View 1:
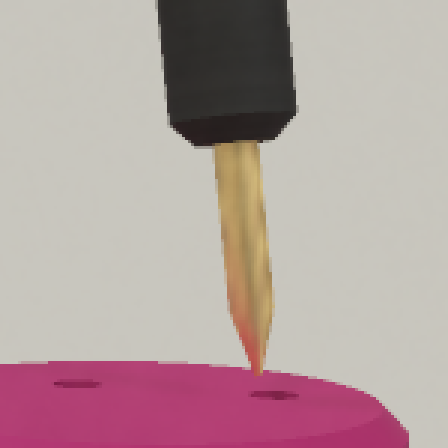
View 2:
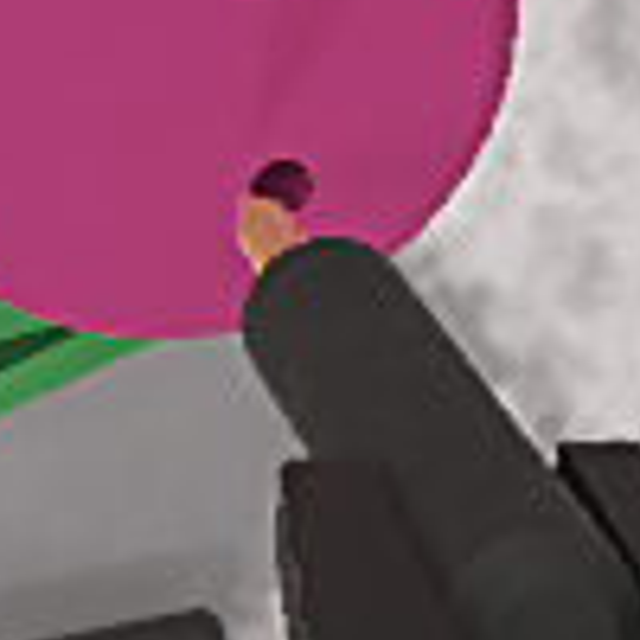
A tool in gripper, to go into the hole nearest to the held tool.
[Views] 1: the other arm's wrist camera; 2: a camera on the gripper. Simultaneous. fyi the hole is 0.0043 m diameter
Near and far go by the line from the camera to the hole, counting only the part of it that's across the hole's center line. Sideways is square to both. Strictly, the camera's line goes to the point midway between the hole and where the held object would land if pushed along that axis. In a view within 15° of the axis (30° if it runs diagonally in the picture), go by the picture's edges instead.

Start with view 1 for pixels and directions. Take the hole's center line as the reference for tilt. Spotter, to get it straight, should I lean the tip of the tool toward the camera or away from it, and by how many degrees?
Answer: Away from the camera, 3.4°

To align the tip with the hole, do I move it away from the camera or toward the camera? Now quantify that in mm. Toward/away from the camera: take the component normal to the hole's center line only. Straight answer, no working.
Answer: away, 3 mm

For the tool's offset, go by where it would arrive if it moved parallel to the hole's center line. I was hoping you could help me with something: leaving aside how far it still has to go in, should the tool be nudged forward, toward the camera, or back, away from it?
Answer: back

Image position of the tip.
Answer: (258, 376)

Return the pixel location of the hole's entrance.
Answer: (273, 395)

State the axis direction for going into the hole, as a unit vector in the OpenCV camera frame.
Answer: [-0.02, 0.99, 0.10]

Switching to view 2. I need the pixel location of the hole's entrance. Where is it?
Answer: (281, 188)

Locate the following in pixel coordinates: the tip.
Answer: (242, 197)

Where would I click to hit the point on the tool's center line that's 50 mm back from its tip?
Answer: (469, 525)

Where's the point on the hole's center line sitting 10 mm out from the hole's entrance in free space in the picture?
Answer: (316, 261)

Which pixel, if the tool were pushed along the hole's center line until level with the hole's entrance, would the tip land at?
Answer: (236, 183)

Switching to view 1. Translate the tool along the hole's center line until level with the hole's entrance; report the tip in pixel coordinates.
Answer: (257, 400)
